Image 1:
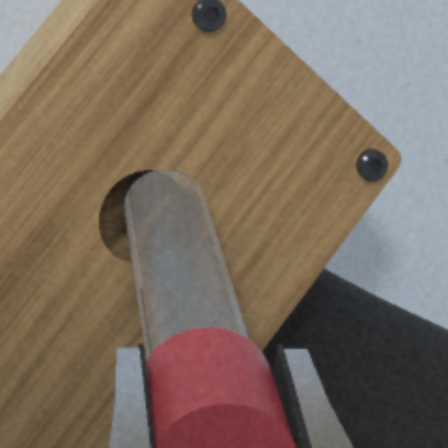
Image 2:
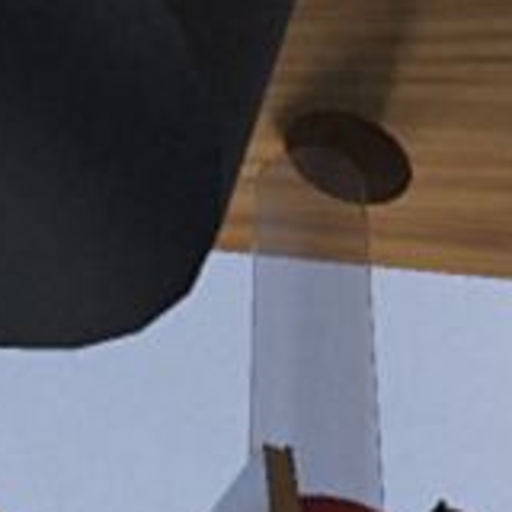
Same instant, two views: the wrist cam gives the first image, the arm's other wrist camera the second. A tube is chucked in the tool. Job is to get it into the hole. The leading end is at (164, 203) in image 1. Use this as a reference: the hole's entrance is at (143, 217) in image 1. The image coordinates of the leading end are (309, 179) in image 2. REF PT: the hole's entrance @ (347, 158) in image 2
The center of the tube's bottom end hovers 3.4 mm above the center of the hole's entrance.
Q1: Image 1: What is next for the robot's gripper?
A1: Tilt the tube's back end 17° right and 10° up in the image, pivoting on its leading end. Move the tube 2 mm left and 3 mm down in the image. Then push it straight in.
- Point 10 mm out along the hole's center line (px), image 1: (167, 237)
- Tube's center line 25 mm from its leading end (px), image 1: (184, 289)
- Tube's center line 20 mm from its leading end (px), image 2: (312, 316)
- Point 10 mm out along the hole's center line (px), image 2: (321, 217)
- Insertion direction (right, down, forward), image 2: [0.43, -0.60, 0.67]
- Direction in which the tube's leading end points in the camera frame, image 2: [0.11, -0.64, 0.76]
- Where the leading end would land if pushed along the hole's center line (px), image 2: (318, 160)
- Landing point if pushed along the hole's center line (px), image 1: (156, 196)
